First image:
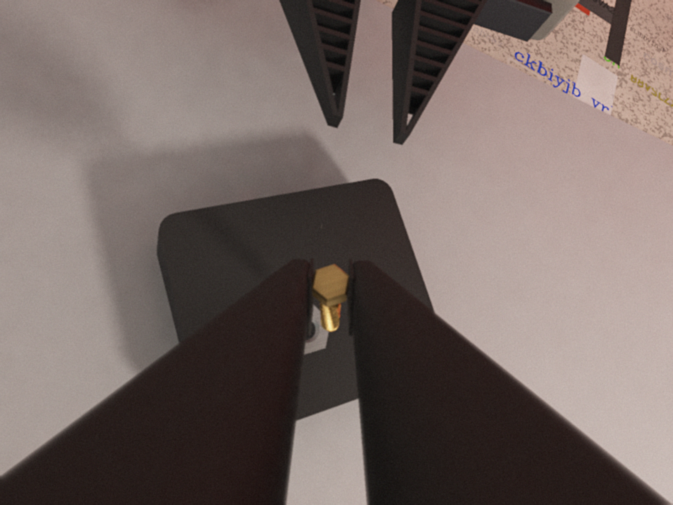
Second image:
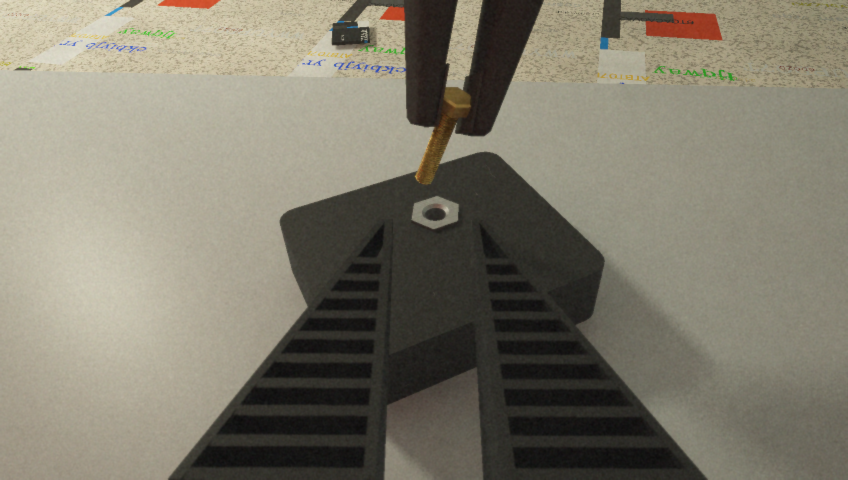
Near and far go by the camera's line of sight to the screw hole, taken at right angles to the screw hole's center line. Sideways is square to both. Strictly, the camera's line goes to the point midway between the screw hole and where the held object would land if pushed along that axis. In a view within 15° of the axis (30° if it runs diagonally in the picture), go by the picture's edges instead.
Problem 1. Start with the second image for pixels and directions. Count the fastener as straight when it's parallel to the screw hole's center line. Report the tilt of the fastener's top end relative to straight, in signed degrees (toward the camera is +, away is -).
+6°
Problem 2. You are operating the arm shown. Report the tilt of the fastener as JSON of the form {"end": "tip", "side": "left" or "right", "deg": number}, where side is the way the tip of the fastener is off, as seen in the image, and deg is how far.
{"end": "tip", "side": "left", "deg": 19}
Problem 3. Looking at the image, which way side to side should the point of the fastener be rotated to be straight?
Right
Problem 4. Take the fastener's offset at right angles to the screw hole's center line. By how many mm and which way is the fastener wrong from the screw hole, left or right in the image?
3.5 mm left
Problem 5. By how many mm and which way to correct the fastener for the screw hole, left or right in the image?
3.5 mm right
